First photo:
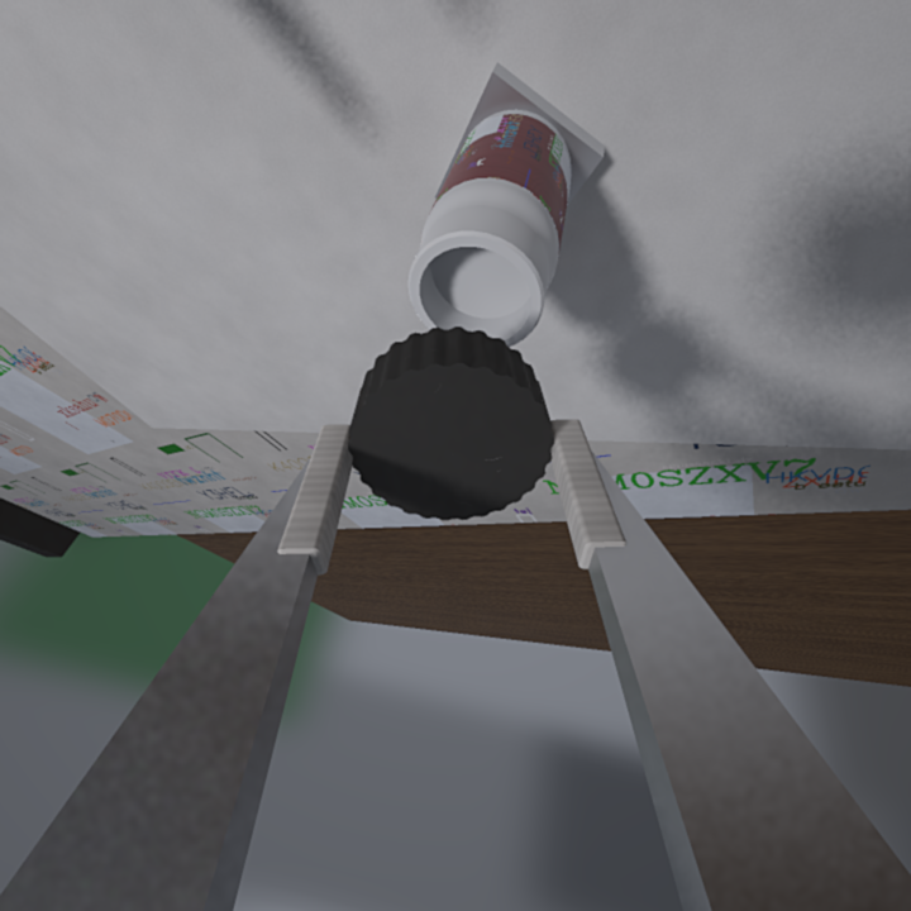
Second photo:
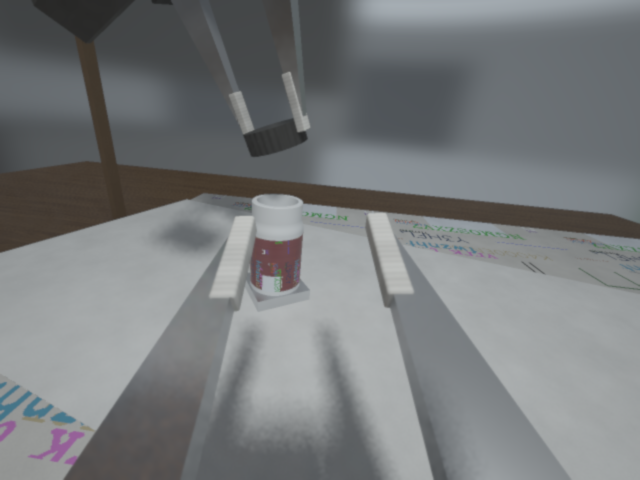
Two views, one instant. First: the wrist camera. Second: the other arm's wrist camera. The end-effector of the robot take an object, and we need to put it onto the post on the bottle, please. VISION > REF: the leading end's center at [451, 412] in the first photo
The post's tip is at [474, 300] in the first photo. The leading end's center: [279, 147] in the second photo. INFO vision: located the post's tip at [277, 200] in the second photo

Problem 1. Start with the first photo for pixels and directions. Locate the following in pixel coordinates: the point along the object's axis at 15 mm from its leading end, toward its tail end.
[451, 450]
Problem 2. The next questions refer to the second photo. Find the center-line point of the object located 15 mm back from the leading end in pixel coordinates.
[273, 127]
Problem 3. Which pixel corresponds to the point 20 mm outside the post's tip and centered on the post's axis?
[278, 176]
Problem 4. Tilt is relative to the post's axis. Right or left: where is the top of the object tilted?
left
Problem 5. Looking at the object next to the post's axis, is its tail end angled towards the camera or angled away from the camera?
Towards
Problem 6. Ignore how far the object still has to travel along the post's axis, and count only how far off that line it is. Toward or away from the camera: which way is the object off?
Away from the camera
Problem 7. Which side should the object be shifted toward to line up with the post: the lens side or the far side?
the lens side
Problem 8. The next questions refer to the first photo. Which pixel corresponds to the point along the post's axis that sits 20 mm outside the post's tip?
[459, 344]
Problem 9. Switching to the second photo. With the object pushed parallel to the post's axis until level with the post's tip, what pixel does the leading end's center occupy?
[277, 199]
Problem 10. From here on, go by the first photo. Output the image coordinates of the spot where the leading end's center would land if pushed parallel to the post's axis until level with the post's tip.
[481, 309]
